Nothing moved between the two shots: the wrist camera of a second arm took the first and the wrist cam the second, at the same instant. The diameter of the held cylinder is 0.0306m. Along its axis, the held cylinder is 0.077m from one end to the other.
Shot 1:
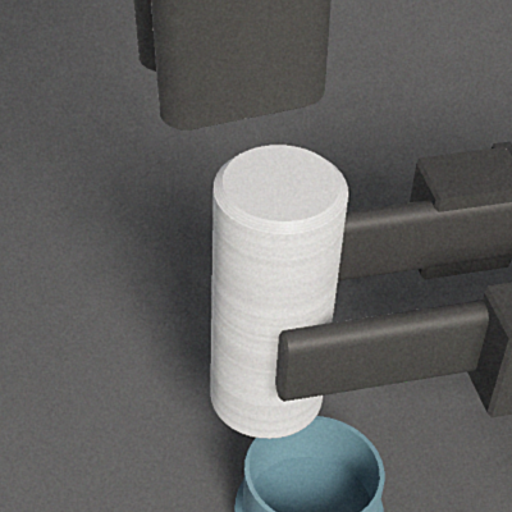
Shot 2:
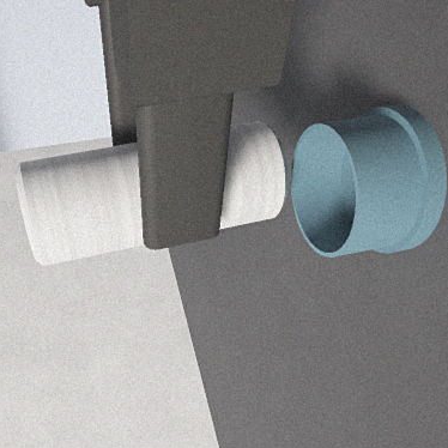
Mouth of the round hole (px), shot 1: (314, 469)
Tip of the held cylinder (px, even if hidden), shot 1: (266, 397)
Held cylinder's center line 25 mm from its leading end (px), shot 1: (270, 336)
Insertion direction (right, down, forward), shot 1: [-0.03, 0.72, 0.70]
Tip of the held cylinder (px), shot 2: (269, 169)
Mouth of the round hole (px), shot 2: (320, 192)
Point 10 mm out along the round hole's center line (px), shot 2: (287, 198)
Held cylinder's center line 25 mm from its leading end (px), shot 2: (194, 184)
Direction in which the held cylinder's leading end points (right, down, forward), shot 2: [0.96, -0.22, 0.17]
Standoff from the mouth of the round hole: 0.5 cm
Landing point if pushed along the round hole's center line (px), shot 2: (282, 167)
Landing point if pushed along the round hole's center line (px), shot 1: (265, 408)
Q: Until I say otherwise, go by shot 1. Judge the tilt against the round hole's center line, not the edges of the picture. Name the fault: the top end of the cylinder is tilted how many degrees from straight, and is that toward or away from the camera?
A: 2 degrees toward the camera
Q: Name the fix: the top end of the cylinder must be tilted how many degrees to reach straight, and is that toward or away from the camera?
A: 2 degrees away from the camera
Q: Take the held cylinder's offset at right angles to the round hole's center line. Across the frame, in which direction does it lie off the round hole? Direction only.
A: left
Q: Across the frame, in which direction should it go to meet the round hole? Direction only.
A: right
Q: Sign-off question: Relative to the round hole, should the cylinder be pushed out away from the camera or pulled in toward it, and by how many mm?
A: In toward the camera, 19 mm
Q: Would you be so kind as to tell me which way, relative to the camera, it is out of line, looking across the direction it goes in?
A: Away from the camera
